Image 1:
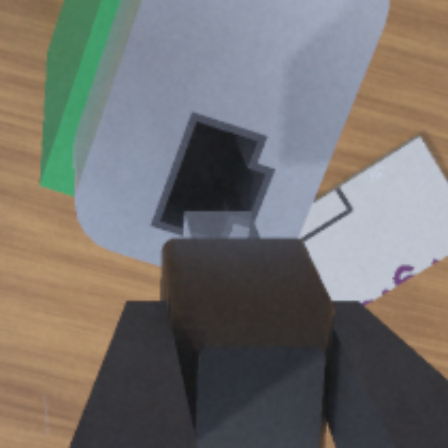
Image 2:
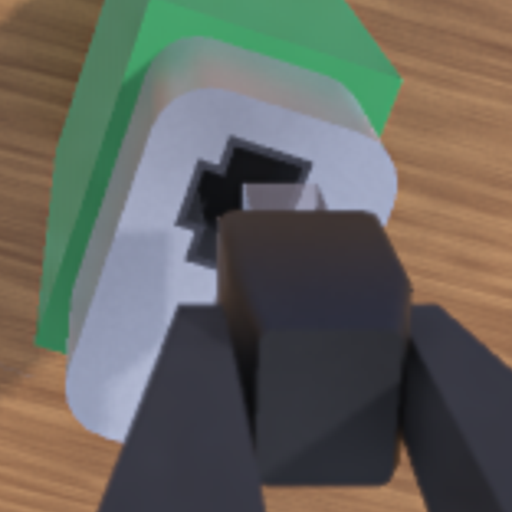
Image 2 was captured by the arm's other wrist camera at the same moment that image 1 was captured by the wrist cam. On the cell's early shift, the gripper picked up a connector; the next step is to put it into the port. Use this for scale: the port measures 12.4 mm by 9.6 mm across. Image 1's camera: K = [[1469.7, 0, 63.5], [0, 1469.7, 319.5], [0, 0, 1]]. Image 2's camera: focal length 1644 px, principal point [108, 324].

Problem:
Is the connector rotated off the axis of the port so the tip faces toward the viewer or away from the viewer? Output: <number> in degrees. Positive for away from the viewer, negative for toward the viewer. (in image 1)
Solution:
0
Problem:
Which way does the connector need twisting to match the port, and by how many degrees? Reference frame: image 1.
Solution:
Clockwise, 18°
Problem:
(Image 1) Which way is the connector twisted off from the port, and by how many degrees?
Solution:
Counterclockwise, 18°
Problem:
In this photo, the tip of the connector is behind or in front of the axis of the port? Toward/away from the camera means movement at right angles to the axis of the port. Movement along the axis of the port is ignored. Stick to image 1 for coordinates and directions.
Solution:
behind
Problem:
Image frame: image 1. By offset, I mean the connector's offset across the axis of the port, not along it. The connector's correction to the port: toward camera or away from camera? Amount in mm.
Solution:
Toward camera, 2.7 mm.
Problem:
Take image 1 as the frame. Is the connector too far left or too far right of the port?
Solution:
left
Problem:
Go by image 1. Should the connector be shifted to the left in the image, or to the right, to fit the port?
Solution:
It should be shifted to the right.
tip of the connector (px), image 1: [214, 264]
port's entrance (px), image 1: [208, 181]
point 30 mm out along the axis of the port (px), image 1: [237, 269]
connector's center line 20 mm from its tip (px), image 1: [236, 338]
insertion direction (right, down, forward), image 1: [0.00, -0.37, 0.93]
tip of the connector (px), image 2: [277, 244]
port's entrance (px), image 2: [248, 211]
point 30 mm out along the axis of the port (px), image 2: [275, 317]
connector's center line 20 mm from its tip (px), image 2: [301, 324]
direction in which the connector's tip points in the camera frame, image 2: [0.00, -0.37, 0.93]
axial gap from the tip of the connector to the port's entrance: 19.6 mm
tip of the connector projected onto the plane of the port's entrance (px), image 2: [259, 182]
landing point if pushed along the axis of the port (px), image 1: [198, 208]
